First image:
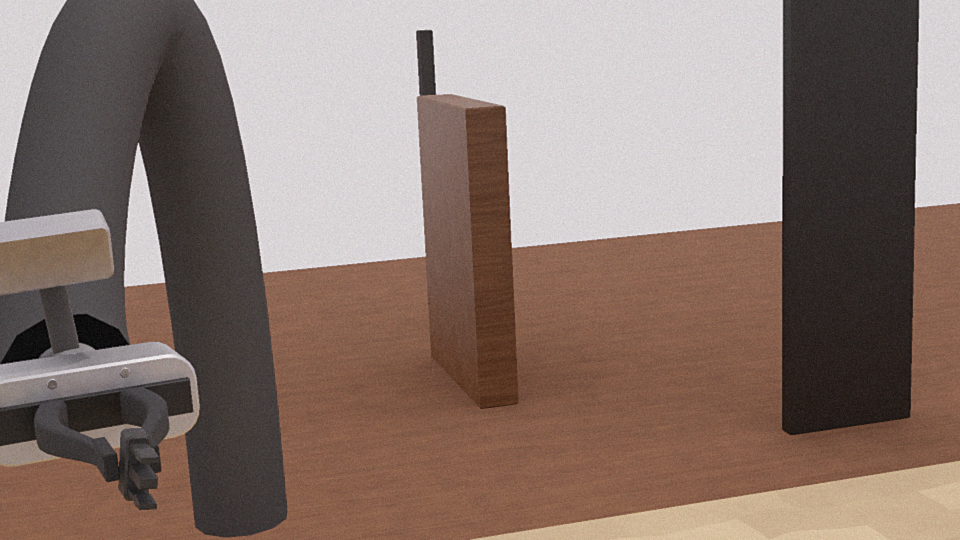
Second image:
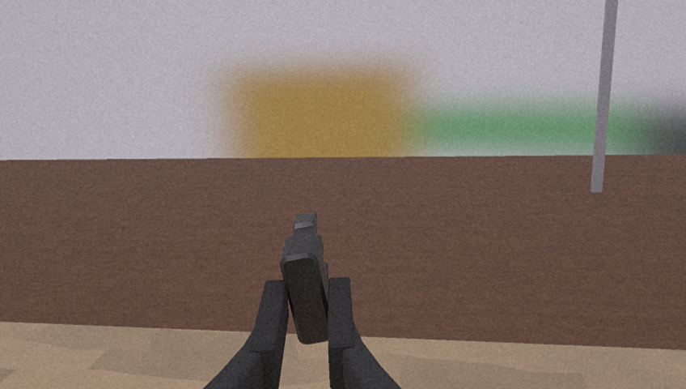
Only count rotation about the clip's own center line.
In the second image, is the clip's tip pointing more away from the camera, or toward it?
away
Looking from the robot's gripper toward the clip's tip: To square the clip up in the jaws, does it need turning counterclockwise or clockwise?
clockwise
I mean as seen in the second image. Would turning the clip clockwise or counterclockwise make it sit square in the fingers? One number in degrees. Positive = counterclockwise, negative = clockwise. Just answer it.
-9
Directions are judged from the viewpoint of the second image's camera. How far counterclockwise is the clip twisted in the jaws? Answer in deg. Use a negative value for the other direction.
9
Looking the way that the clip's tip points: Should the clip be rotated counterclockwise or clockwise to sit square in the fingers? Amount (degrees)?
9° clockwise
